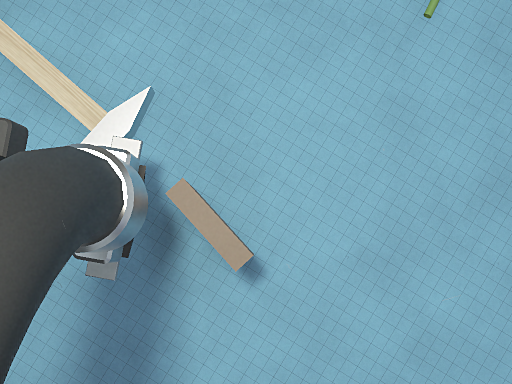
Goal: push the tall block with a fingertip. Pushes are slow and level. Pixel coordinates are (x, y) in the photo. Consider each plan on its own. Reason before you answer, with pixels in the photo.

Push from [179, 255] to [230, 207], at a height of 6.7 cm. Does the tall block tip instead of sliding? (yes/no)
Center of mass: [213, 226]
The push is 6.7 cm up, and the edge of the base is 0.8 cm past the center of mass.
Tipping takes table friction over about 0.1, and most tables have more.
Answer: yes

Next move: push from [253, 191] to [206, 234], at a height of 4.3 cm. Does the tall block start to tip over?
Center of mass: [213, 226]
The push is 4.3 cm up, and the edge of the base is 0.8 cm past the center of mass.
Tipping takes table friction over about 0.2, and most tables have more.
Answer: Yes
